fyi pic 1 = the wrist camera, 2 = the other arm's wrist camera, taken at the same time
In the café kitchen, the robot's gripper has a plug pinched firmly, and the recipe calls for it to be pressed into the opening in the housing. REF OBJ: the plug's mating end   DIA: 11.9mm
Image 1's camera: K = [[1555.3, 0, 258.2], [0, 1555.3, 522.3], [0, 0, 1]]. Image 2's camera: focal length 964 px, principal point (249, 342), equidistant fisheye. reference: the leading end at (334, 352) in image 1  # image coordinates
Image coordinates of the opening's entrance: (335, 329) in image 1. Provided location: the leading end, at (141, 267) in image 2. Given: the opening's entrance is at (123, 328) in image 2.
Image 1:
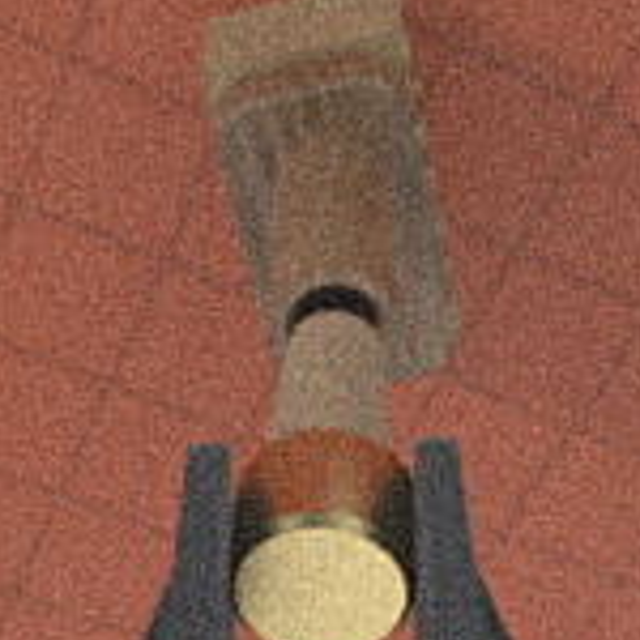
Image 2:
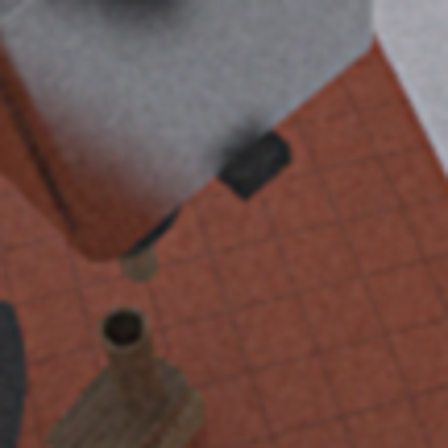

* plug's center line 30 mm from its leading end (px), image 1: (323, 537)
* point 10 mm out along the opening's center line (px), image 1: (336, 371)
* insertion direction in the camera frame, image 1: [0.02, -0.59, 0.81]
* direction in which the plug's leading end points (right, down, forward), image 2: [0.08, 0.44, 0.89]
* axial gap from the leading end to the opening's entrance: 23.0 mm
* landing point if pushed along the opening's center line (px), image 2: (149, 307)
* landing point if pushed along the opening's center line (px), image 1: (331, 253)
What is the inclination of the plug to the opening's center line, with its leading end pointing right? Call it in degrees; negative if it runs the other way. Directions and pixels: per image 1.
3.0
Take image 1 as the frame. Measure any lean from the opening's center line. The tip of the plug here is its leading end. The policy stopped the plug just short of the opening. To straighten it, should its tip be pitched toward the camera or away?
Its tip should be pitched away from the camera.
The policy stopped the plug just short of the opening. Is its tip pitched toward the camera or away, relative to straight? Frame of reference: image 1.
Its tip is pitched toward the camera.
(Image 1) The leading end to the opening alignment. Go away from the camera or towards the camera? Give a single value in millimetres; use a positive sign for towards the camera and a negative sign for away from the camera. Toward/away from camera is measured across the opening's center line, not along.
-10.1
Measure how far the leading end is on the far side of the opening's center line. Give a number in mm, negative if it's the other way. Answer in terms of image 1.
-10.1
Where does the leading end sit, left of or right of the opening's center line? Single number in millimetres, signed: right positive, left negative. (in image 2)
8.7
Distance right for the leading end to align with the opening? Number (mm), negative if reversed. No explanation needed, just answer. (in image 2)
-8.7
